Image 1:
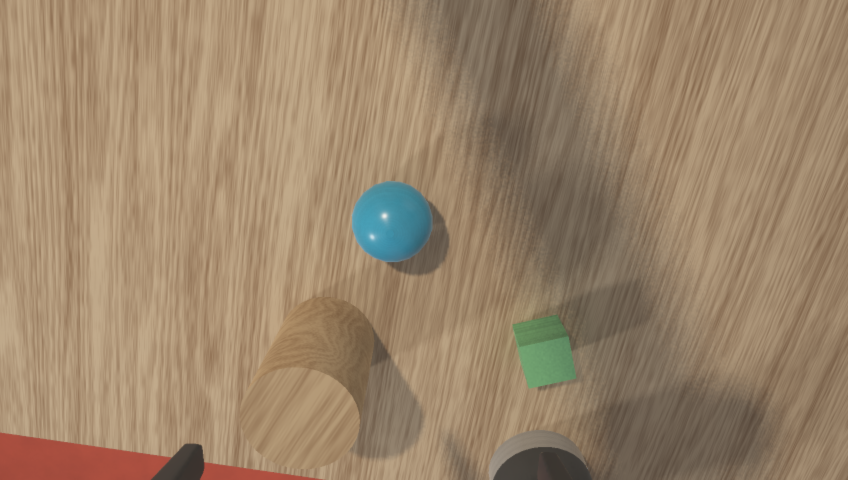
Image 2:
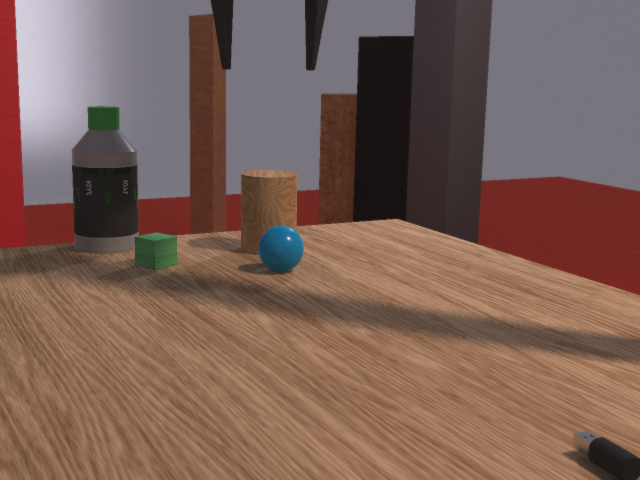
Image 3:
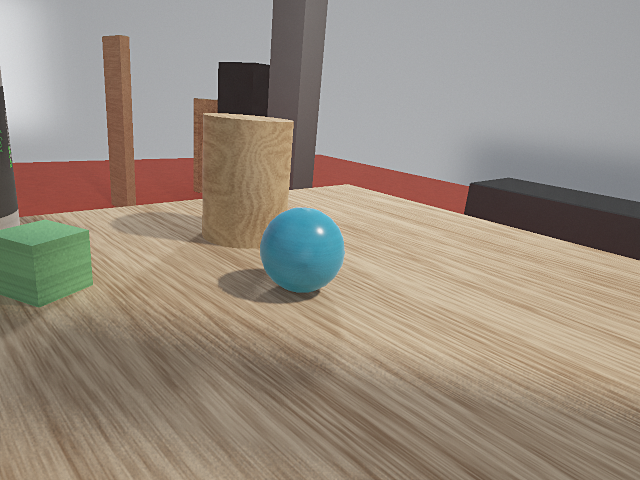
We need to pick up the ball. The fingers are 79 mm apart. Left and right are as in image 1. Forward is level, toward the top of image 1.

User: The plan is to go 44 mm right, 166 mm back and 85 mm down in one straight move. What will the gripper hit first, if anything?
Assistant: The bottle
